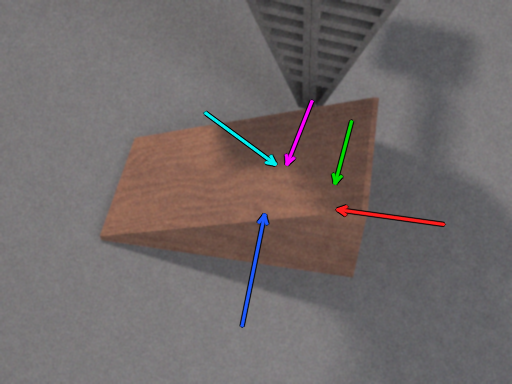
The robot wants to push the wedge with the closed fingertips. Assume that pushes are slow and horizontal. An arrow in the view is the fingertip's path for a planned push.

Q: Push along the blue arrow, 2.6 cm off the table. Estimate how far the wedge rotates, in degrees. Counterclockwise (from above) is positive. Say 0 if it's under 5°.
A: 0
